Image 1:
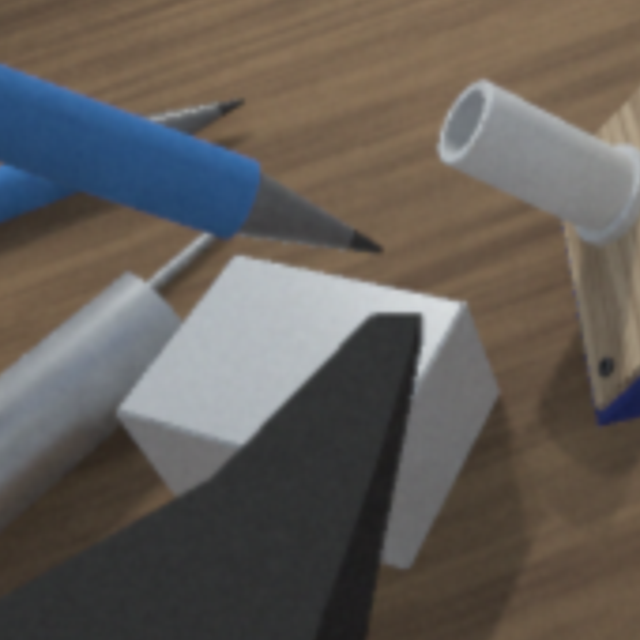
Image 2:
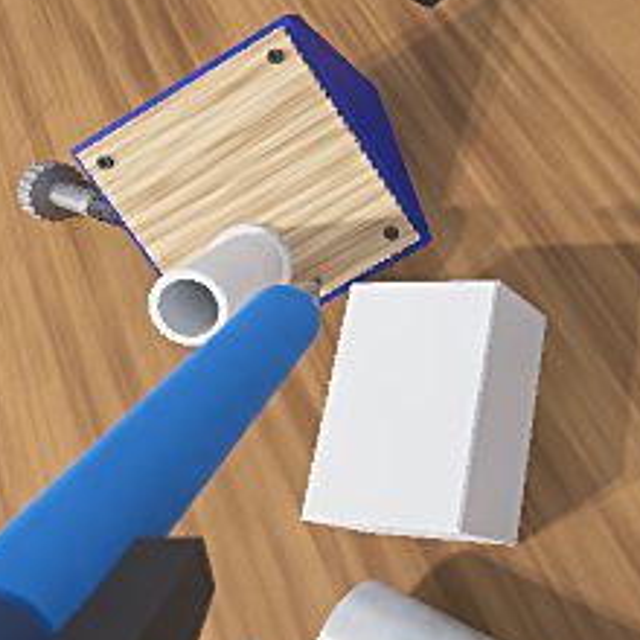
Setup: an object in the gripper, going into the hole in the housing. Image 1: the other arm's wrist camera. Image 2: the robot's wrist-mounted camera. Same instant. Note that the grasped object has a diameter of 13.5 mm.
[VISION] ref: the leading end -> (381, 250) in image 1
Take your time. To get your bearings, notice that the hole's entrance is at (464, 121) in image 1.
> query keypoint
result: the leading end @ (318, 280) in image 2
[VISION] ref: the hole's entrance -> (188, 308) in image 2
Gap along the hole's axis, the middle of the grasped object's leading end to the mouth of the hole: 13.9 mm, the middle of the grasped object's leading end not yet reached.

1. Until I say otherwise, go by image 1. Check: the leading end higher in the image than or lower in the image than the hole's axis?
Lower

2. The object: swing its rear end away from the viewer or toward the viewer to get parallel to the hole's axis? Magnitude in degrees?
Away, 1°

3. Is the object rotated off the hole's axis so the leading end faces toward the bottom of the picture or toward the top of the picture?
Up

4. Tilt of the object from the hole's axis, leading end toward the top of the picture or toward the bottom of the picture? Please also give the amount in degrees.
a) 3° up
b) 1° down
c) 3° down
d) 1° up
a

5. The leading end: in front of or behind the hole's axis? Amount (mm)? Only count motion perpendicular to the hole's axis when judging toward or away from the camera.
In front, 23.3 mm

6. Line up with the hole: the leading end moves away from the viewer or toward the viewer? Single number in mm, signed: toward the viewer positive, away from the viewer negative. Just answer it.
-23.3
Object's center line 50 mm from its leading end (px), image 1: (96, 148)
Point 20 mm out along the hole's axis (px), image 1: (377, 78)
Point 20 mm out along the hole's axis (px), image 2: (146, 337)
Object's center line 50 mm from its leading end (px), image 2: (241, 366)
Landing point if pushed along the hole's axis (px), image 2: (337, 263)
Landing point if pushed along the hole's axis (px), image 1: (448, 278)
